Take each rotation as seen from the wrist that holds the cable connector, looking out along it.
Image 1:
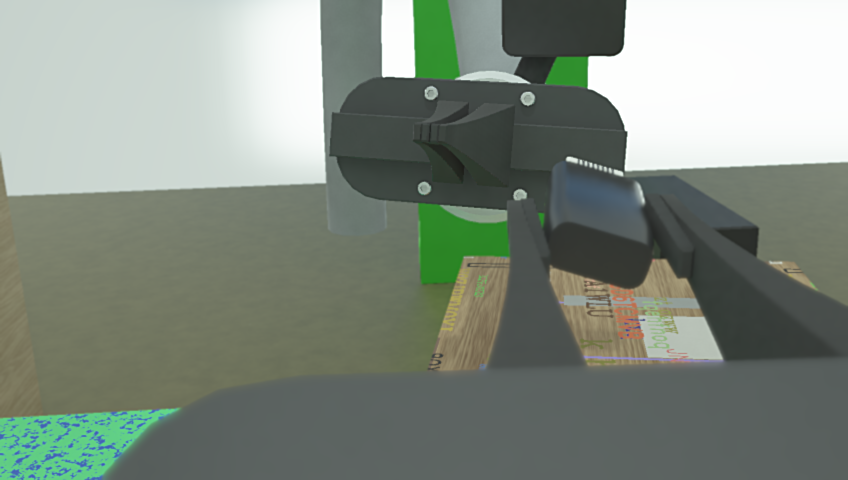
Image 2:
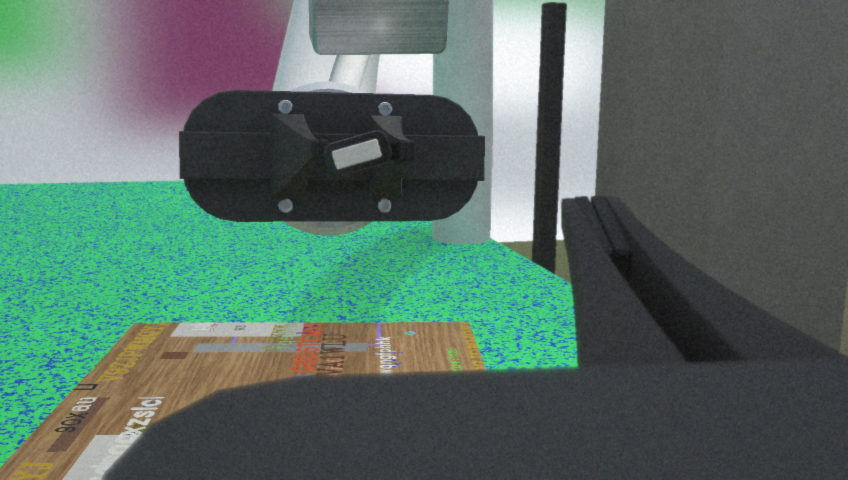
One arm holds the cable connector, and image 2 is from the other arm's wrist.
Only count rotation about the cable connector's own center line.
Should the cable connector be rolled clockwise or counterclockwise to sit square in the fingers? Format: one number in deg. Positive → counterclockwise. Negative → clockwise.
+16.7
